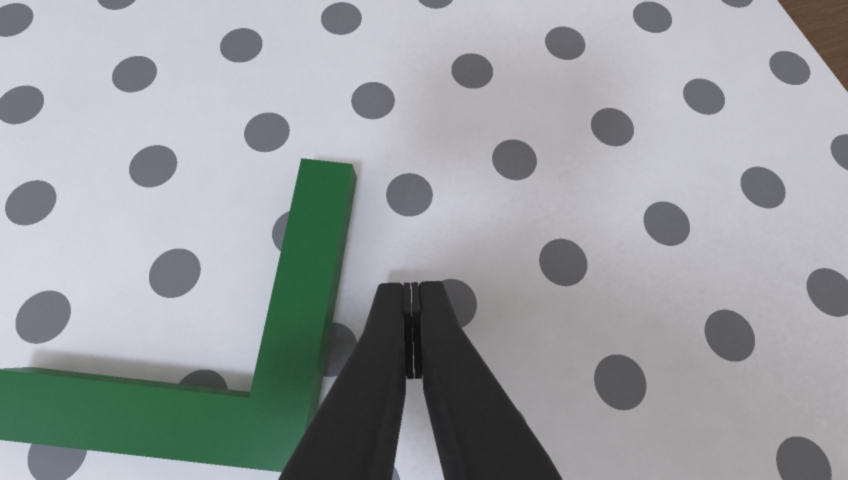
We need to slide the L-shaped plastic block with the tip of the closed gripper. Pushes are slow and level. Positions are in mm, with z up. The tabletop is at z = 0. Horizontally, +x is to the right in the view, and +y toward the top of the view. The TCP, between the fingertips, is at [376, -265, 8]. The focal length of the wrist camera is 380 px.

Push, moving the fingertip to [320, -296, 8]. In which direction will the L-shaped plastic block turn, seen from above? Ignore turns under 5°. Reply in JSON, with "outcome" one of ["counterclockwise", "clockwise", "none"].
{"outcome": "clockwise"}

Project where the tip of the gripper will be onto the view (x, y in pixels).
[231, 413]

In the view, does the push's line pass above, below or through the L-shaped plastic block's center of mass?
Below it
